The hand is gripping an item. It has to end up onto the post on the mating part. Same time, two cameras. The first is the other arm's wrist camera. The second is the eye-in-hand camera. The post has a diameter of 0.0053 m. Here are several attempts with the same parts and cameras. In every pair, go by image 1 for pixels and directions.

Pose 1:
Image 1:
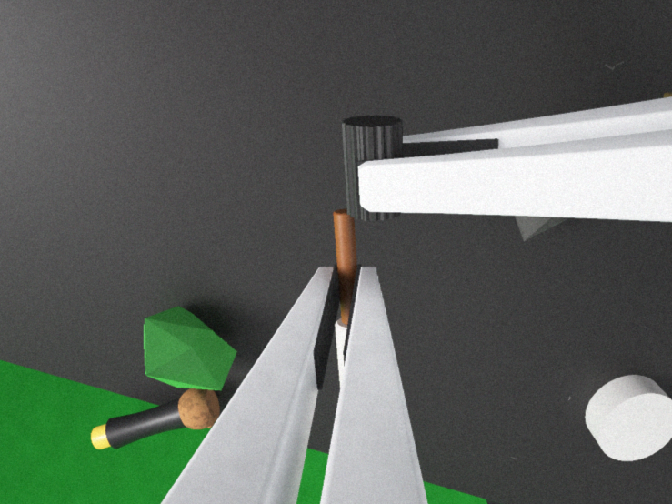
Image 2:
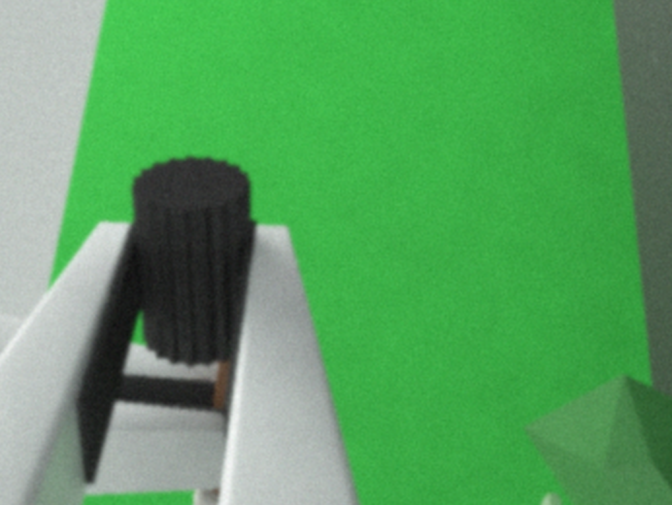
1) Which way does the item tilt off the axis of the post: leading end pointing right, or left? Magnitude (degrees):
0°

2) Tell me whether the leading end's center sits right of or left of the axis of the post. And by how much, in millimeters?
Right, 8.2 mm

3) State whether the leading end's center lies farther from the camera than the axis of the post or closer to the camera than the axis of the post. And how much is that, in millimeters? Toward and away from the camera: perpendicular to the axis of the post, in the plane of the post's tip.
Closer, 4.6 mm

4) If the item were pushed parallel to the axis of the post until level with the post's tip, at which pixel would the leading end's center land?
(375, 214)

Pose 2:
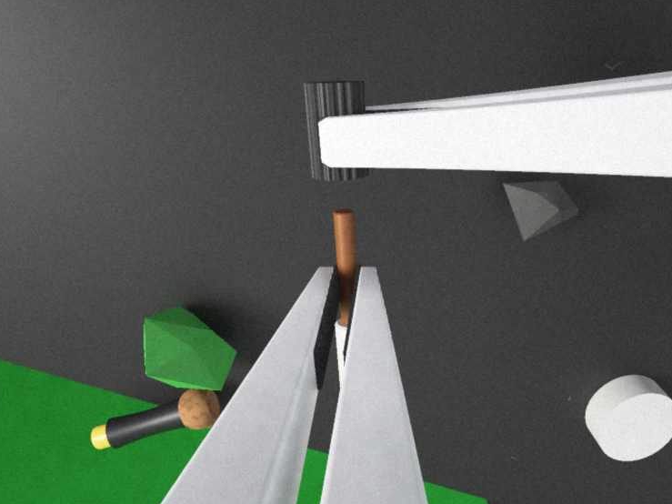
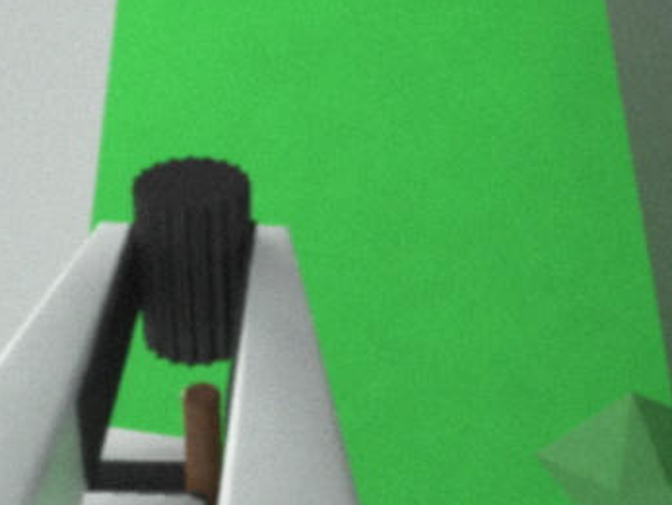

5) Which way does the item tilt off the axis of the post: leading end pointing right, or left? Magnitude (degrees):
0°

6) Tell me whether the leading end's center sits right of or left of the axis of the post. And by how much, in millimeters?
Left, 0.1 mm

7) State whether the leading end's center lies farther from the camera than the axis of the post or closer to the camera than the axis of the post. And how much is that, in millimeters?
0.0 mm

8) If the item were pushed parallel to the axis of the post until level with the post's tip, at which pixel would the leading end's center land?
(343, 211)

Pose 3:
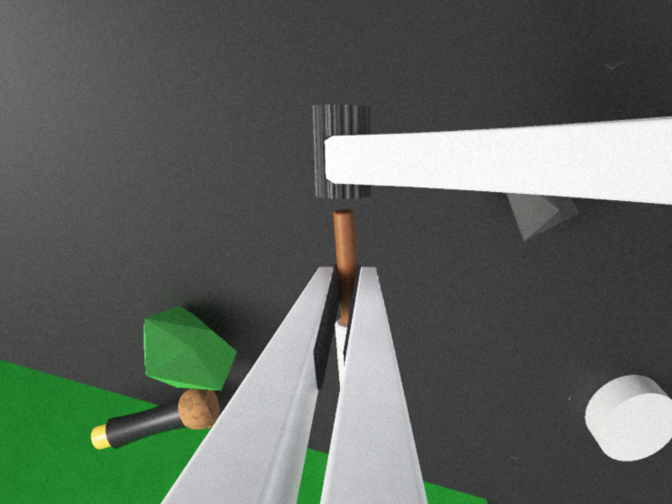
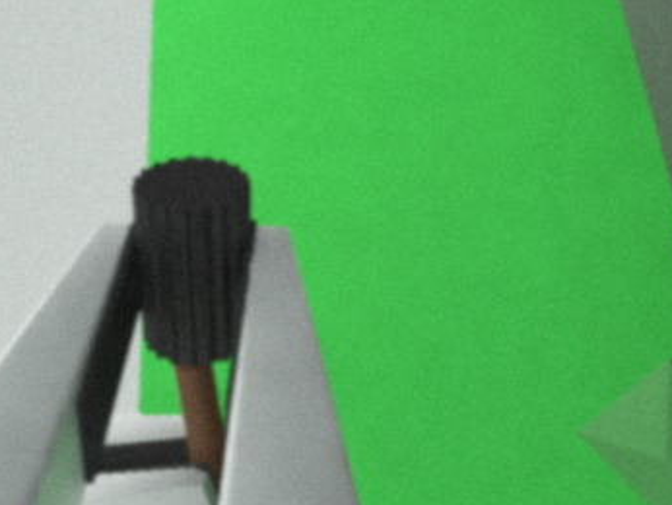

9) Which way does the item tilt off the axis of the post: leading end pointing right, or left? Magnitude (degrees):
Left, 3°

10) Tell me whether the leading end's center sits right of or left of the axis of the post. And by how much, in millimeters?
Right, 0.3 mm

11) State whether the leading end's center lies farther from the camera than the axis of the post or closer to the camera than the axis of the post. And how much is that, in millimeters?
Farther, 1.5 mm

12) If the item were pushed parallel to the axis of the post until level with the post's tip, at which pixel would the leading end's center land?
(344, 209)

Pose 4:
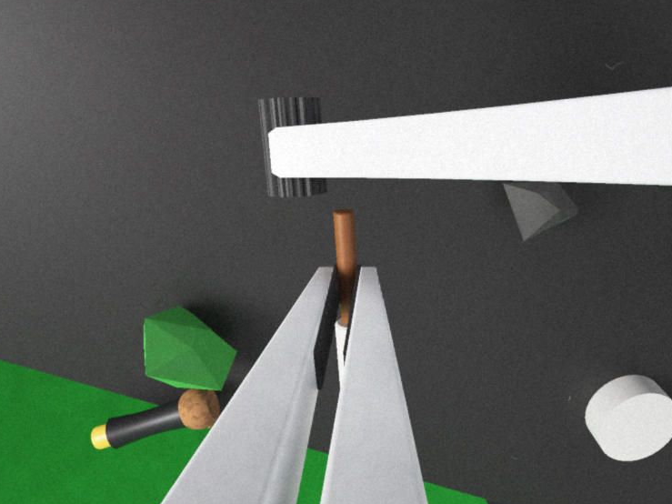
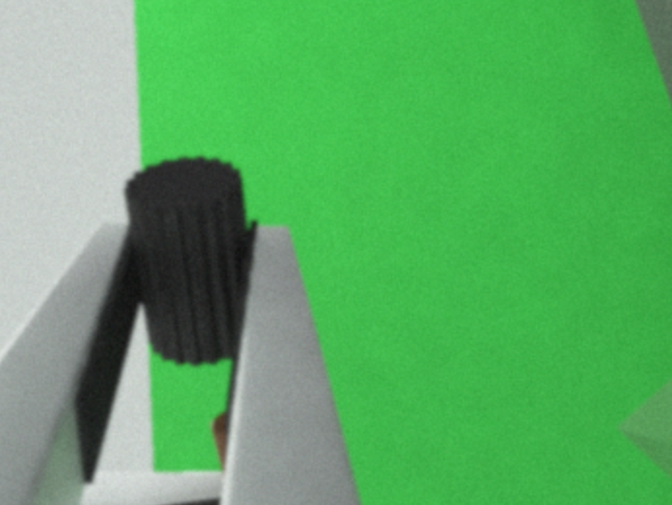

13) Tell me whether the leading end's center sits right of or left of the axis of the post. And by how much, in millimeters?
Left, 11.0 mm

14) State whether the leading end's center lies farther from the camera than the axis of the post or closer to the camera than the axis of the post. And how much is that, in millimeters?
Closer, 2.8 mm

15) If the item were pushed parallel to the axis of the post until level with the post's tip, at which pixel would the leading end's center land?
(300, 216)
